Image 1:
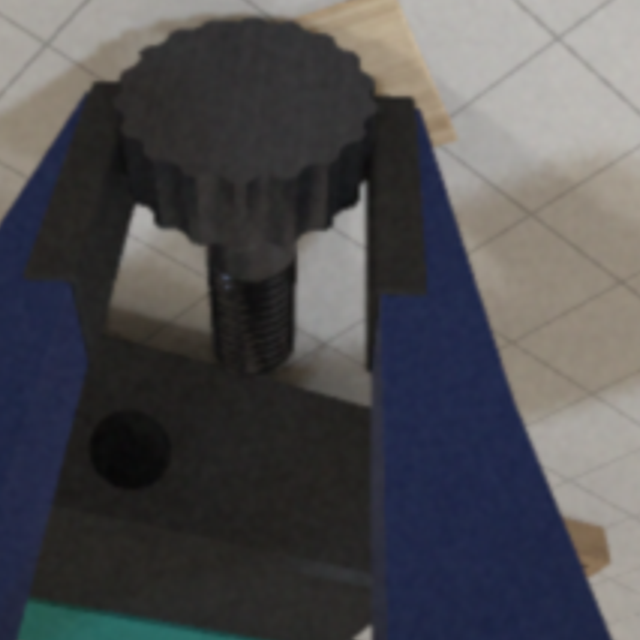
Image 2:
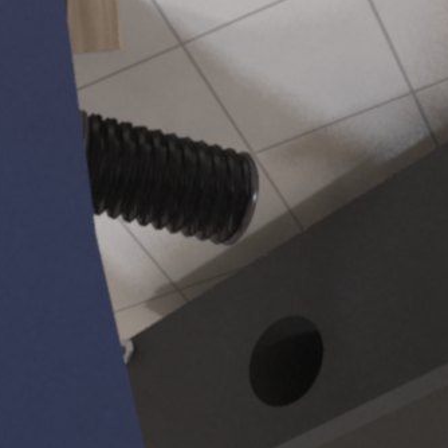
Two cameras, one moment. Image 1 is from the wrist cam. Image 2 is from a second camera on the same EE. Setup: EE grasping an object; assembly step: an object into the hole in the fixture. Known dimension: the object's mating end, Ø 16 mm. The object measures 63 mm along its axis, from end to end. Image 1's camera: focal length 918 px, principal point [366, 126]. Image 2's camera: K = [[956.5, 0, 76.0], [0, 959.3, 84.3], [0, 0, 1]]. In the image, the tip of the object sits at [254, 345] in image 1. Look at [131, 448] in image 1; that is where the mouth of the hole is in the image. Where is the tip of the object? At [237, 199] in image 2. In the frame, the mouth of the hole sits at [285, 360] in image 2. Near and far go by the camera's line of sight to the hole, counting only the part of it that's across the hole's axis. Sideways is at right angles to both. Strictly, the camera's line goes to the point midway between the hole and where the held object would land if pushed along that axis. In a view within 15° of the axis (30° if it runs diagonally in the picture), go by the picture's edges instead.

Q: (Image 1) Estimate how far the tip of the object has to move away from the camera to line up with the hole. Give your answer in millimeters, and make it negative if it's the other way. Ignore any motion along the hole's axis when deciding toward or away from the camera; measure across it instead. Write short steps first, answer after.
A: Image 1: leading end at [254, 345], hole at [131, 448]
Image 2: leading end at [237, 199], hole at [285, 360]
Let g be the gap along the axis, d the offset away from image 1's camera, and s the offset to the right in image 1
s ≈ 8.7 mm
In image 1 it looks 26.8 mm out along the axis: 0.5 g + 0.86 d - 0.04 s = 26.8
In image 2 it looks 17.9 mm out along the axis: 0.71 g + 0.31 d - 0.63 s = 17.9
Solving: g = 25.7 mm, d = 16.6 mm
=> -16.6

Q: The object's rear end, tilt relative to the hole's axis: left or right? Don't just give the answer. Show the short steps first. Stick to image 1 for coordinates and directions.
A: Leading end at [254, 345]
50 mm back along its center line: [249, 156]
If it were straight, that would be at [370, 180]
The difference has a component of 113.5 px left
At about 6.32 px/mm, that's 113.5 / 6.32 = 18.0 mm
Its rear end leans asin(18.0 / 50) = 21° that way, so its leading end points right
=> Left

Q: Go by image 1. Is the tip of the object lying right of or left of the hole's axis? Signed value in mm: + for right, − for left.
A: 8.7

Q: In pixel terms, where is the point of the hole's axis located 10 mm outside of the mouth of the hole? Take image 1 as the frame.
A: [146, 424]

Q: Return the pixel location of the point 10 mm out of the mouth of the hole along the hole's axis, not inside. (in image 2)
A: [246, 337]

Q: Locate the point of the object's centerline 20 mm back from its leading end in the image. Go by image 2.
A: [123, 171]

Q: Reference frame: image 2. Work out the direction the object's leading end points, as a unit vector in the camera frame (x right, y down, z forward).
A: [0.94, 0.25, 0.22]

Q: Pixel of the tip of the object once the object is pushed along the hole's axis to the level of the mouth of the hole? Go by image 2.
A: [336, 266]

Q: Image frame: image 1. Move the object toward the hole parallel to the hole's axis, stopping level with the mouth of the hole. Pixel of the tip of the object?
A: [208, 411]

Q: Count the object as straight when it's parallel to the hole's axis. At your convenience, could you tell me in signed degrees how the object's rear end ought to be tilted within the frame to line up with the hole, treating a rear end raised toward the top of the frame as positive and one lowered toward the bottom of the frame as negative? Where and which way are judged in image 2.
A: +17°

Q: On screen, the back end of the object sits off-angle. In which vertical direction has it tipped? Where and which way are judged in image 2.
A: Down
